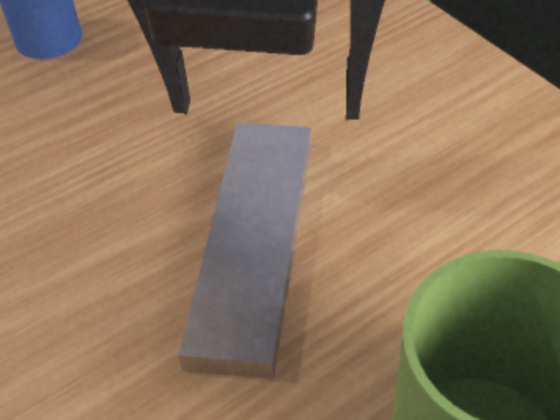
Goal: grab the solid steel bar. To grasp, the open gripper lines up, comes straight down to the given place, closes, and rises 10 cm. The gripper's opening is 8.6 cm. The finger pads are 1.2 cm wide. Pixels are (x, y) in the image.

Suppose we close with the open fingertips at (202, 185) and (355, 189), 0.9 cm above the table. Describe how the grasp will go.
It swings in the fingers, since they grip too far from its center of mass.
